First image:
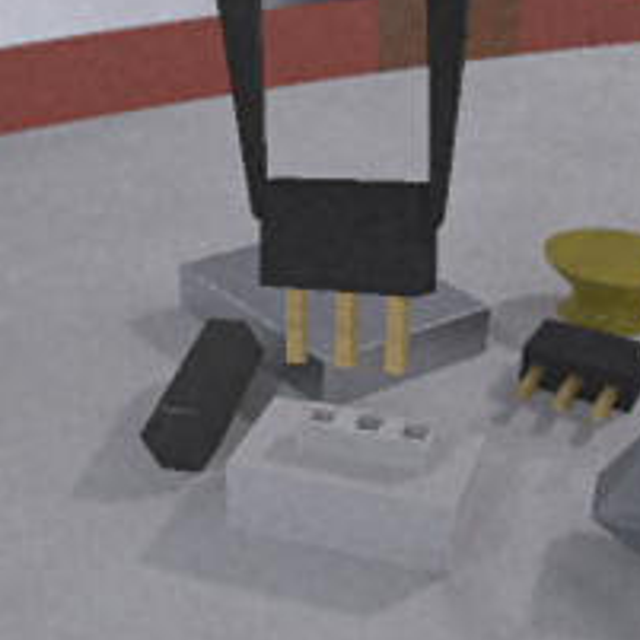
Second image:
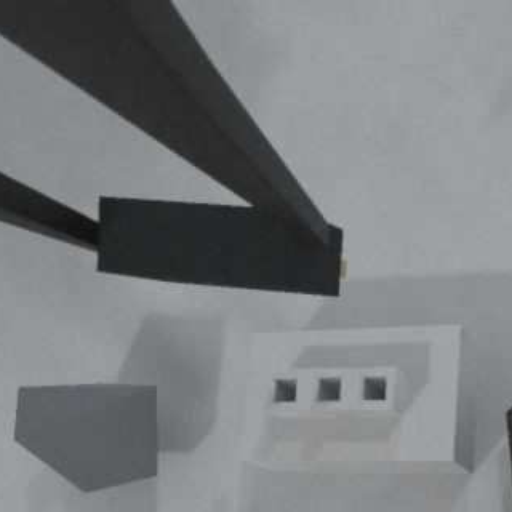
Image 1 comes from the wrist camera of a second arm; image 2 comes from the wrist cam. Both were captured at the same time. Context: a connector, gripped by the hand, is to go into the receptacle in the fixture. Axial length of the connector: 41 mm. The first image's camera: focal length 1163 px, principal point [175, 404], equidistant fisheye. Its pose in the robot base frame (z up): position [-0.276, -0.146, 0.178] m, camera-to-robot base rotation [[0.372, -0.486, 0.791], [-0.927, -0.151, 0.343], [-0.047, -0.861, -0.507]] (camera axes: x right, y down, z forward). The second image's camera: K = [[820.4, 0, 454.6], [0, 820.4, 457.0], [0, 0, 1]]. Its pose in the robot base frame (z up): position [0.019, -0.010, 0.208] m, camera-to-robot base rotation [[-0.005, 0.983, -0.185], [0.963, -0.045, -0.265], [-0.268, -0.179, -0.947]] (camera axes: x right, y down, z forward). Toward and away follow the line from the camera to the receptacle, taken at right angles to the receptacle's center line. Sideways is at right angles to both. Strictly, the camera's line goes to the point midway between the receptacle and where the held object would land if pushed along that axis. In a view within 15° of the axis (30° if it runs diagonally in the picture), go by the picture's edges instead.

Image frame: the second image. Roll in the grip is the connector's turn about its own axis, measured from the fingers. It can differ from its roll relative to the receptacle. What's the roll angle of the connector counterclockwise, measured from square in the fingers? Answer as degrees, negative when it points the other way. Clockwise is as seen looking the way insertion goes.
-6

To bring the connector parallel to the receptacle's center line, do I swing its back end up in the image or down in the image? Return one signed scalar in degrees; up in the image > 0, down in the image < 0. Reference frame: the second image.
+11

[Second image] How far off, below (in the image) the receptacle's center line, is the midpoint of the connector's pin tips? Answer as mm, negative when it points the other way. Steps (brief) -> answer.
Leading end at [286, 265], receptacle at [328, 388]
Gap along the axis ≈ 26.5 mm
Pushed straight in, it lands at [335, 307]
Its miss has a component of 69.3 px up in the image
Scale that way ≈ 4.01 px/mm
Offset = 69.3 / 4.01 = 17.3 mm
Final answer: -17.3

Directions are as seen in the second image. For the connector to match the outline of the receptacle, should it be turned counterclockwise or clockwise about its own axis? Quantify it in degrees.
6 degrees counterclockwise

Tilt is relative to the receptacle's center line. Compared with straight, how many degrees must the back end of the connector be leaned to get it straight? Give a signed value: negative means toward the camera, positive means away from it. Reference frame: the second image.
+15°
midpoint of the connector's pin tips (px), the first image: [345, 366]
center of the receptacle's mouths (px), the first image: [368, 422]
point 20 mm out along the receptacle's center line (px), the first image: [371, 350]
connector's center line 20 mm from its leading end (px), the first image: [347, 276]
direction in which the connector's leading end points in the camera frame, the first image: [0.00, 0.98, 0.21]
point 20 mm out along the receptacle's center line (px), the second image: [291, 365]
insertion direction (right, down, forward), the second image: [0.27, 0.18, 0.95]
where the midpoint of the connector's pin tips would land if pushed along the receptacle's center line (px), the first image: [342, 466]
